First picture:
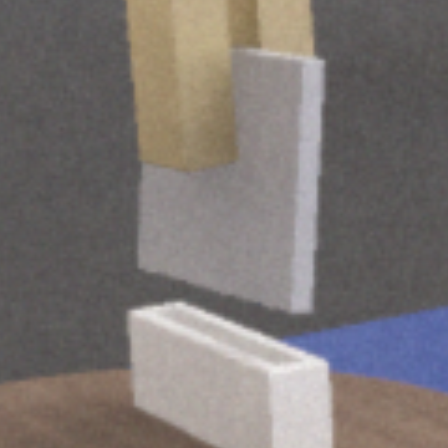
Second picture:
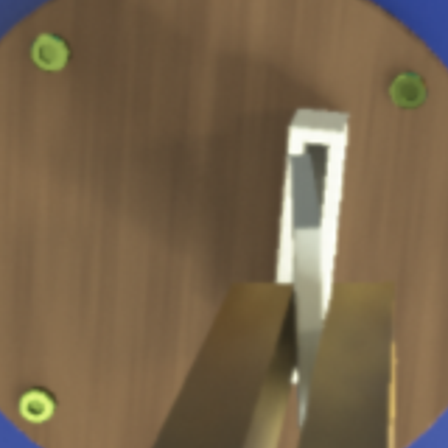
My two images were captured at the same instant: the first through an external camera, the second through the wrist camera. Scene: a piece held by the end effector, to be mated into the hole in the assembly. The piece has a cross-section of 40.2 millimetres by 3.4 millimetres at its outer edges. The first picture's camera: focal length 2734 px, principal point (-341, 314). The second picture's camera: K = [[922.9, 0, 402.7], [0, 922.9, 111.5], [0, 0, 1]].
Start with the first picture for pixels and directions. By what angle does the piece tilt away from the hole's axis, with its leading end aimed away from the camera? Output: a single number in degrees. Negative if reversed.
-3
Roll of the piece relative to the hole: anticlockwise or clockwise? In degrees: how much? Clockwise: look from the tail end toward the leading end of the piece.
Anticlockwise, 7 degrees
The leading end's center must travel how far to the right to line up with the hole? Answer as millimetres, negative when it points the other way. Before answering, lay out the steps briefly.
Leading end at (220, 289), hole at (223, 334)
Gap along the axis ≈ 6.8 mm
Pushed straight in, it lands at (223, 333)
Its miss has a component of 0.3 px to the right
Scale that way ≈ 6.91 px/mm
Offset = 0.3 / 6.91 = 0.0 mm
=> 0.0
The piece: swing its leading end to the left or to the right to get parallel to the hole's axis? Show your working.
Leading end at (220, 289)
30 mm back along its center line: (229, 85)
If it were straight, that would be at (208, 87)
The difference has a component of 21.3 px to the right
At about 7.05 px/mm, that's 21.3 / 7.05 = 3.0 mm
Its tail end leans asin(3.0 / 30) = 6° that way, so its leading end points to the left
=> Right
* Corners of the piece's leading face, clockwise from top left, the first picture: (137, 267), (156, 266), (311, 312), (291, 313)
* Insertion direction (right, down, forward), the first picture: [0.10, 0.97, 0.22]
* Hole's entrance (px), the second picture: (305, 259)
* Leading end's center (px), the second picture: (303, 272)
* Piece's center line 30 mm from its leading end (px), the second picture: (310, 358)
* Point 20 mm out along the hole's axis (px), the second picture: (294, 307)
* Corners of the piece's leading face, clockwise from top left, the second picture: (288, 154), (310, 153), (317, 384), (296, 385)
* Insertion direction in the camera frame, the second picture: [-0.02, -0.20, 0.98]
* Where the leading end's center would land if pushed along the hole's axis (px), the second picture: (306, 257)
